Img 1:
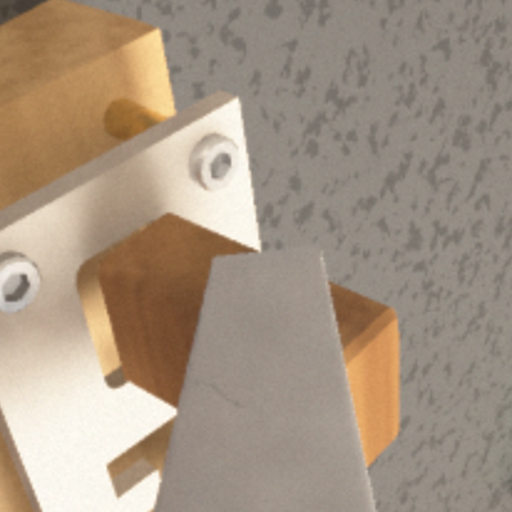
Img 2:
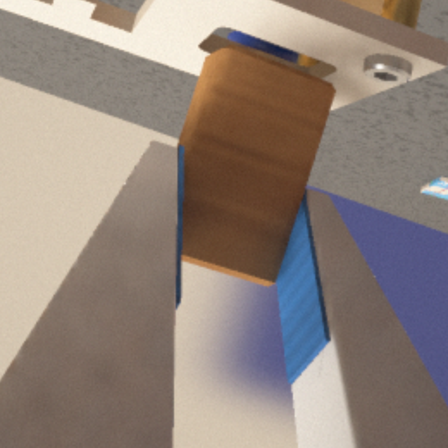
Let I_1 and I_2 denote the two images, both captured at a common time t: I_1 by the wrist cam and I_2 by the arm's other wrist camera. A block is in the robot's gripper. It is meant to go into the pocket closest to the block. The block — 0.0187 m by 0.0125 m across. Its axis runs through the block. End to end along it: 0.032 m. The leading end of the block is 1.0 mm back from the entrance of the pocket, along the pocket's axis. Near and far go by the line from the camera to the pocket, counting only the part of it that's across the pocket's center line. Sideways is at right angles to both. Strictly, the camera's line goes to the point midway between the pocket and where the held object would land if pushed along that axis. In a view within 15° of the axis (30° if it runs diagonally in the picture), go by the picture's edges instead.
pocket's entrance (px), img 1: [135, 307]
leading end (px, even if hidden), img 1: [144, 296]
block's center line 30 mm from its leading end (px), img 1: [354, 402]
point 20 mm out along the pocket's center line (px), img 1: [250, 383]
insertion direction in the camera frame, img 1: [-0.66, -0.43, 0.61]
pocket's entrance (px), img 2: [265, 58]
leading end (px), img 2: [270, 68]
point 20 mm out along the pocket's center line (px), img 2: [234, 184]
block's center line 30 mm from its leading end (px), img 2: [211, 256]
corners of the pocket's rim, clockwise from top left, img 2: [194, 48], [220, 24], [342, 68], [304, 86]
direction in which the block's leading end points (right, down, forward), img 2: [0.30, -0.95, 0.03]
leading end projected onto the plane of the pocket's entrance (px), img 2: [272, 62]
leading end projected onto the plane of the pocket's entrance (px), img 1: [139, 293]
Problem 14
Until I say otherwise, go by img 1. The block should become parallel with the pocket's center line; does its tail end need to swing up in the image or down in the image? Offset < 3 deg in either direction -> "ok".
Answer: down
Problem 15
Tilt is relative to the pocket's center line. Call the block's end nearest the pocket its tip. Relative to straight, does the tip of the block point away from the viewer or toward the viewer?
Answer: toward
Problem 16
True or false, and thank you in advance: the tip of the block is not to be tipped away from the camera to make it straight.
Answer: False
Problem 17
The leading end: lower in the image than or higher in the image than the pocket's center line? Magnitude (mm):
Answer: higher, 1.6 mm
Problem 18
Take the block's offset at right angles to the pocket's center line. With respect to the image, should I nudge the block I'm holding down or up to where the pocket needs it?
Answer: down
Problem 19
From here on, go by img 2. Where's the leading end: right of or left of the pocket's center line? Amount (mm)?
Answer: right, 1.1 mm
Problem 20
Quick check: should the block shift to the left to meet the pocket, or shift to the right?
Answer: It should shift to the left.
